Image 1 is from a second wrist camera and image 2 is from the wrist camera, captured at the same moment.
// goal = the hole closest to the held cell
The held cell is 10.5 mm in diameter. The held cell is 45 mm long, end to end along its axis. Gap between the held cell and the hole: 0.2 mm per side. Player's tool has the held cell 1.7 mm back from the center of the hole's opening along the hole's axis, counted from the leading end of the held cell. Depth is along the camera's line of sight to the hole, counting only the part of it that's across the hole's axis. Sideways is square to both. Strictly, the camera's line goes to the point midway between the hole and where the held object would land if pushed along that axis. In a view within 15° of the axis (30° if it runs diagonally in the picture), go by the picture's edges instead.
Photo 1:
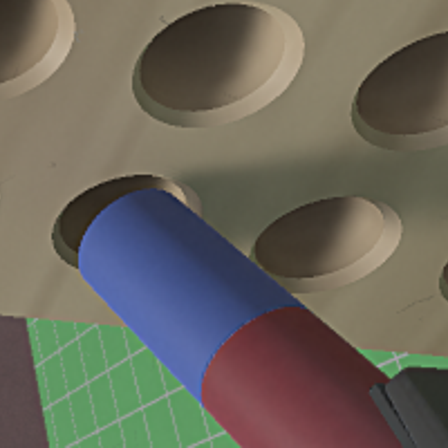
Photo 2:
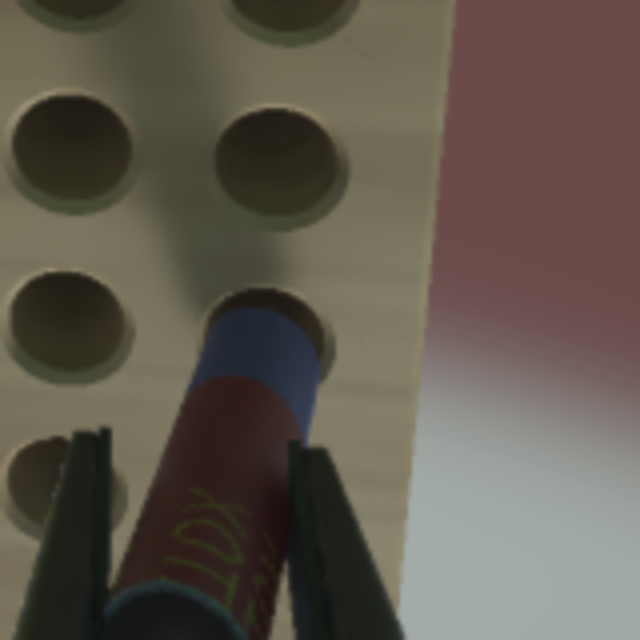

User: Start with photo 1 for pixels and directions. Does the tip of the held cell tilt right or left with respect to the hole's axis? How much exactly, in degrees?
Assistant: Left, 19 degrees

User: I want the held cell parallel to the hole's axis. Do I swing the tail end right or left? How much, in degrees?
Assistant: Left, 19 degrees

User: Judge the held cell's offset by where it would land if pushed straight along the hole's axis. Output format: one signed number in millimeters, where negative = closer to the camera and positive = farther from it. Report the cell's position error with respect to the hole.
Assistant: -0.8

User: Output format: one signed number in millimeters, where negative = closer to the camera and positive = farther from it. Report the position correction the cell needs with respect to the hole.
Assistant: 0.8

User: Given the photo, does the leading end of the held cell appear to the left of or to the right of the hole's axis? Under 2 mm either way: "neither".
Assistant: neither

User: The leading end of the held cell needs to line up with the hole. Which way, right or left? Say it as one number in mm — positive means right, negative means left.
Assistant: 0.3

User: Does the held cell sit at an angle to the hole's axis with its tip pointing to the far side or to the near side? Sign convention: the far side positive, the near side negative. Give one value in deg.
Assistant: 1
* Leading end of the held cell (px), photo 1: [128, 237]
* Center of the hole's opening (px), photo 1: [126, 226]
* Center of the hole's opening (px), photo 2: [265, 345]
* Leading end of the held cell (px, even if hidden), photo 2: [261, 363]
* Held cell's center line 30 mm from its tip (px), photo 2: [209, 546]
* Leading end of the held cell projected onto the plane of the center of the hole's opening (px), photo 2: [259, 351]
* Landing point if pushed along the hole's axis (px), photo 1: [121, 222]

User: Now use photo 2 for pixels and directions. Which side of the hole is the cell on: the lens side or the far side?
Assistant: the far side

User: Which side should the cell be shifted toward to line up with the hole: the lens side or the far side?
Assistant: the lens side
